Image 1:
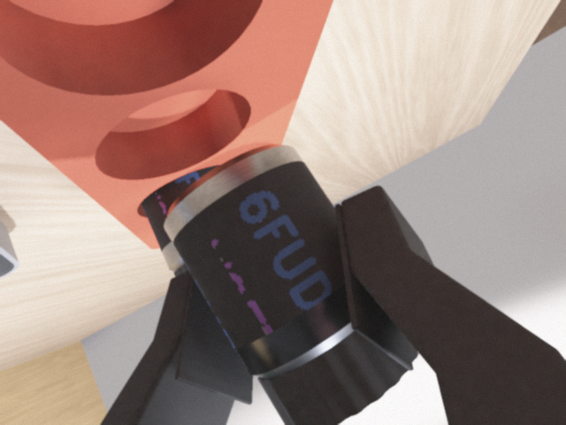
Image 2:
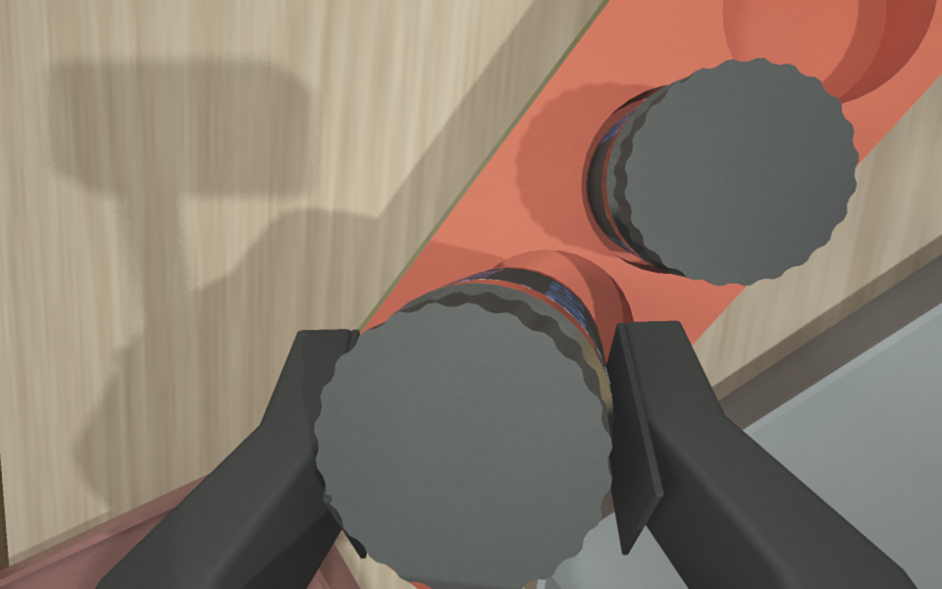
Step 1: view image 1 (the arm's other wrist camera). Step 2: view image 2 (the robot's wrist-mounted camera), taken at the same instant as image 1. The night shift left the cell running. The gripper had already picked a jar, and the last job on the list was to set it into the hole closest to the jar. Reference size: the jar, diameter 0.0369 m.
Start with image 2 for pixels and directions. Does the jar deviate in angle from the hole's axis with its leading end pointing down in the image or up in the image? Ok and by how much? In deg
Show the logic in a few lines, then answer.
Leading end at (512, 353)
50 mm back along its center line: (462, 441)
If it were straight, that would be at (500, 471)
The difference has a component of 26.5 px up in the image
At about 7.67 px/mm, that's 26.5 / 7.67 = 3.5 mm
Its back end leans asin(3.5 / 50) = 4° that way, so its leading end points down in the image
Final answer: 4° down
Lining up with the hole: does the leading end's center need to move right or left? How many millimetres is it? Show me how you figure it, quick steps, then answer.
Leading end at (512, 353), hole at (545, 336)
Gap along the axis ≈ 17.5 mm
Pushed straight in, it lands at (514, 333)
Its miss has a component of 31.4 px left
Scale that way ≈ 4.17 px/mm
Offset = 31.4 / 4.17 = 7.5 mm
Final answer: 7.5 mm right
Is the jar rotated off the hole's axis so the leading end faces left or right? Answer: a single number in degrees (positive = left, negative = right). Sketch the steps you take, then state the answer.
Leading end at (512, 353)
50 mm back along its center line: (462, 441)
If it were straight, that would be at (500, 471)
The difference has a component of 38.5 px left
At about 8.22 px/mm, that's 38.5 / 8.22 = 4.7 mm
Its back end leans asin(4.7 / 50) = 5° that way, so its leading end points right
Final answer: -5
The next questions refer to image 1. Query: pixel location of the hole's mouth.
(178, 140)
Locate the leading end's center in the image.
(228, 184)
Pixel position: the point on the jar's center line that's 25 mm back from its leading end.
(283, 271)
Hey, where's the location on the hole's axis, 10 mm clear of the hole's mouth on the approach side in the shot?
(193, 173)
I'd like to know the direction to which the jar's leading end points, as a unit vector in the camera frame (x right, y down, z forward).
[-0.53, -0.83, 0.14]
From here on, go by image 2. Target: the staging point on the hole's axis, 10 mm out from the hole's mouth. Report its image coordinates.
(547, 347)
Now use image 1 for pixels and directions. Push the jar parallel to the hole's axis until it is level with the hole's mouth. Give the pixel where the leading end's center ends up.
(200, 124)
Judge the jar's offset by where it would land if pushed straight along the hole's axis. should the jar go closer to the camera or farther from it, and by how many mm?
farther from the camera, 3.4 mm
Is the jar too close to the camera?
Yes.
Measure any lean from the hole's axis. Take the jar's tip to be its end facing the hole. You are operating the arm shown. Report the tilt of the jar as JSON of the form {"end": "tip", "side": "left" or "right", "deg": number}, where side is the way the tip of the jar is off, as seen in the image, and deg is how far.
{"end": "tip", "side": "left", "deg": 7}
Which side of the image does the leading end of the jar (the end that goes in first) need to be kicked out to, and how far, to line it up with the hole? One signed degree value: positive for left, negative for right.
-7°
